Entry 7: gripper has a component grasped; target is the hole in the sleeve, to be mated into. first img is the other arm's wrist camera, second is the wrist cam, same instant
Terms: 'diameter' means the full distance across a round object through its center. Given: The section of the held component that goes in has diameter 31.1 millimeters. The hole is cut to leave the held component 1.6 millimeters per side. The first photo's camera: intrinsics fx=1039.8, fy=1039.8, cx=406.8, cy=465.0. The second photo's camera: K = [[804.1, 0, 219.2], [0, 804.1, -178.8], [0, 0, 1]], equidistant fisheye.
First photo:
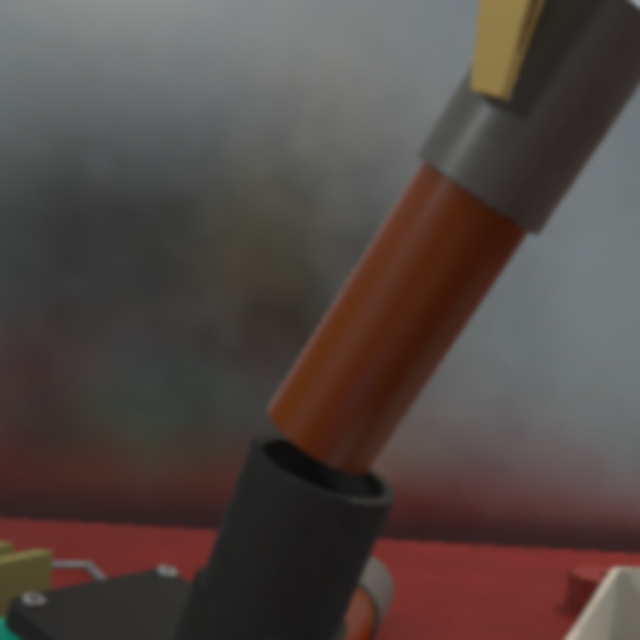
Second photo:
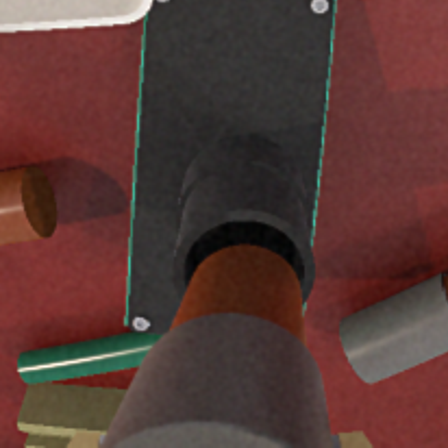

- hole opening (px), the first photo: (324, 468)
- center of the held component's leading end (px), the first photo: (319, 437)
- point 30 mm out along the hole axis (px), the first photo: (365, 363)
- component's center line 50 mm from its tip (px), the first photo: (424, 277)
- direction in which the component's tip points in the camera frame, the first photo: [-0.54, 0.79, 0.28]
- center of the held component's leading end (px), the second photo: (244, 297)
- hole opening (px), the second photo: (243, 273)
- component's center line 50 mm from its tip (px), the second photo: (235, 356)
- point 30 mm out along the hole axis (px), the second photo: (244, 322)
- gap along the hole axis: 6.8 mm
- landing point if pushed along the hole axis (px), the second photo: (244, 286)
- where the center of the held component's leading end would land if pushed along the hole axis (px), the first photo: (310, 461)

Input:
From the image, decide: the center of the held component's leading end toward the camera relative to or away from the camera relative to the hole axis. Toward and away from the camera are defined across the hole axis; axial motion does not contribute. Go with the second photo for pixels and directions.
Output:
away

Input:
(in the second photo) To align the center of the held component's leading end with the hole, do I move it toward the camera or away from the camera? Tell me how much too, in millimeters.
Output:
toward, 4.3 mm

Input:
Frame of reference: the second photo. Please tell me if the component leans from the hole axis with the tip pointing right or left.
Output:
right

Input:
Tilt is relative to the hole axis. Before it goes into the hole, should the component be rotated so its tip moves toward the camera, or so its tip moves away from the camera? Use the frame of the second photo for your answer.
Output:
It should be rotated so its tip moves toward the camera.

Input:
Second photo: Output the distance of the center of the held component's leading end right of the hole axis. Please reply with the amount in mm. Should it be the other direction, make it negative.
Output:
+0.2

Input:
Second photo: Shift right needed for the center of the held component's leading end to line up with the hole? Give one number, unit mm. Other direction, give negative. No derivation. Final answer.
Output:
-0.2
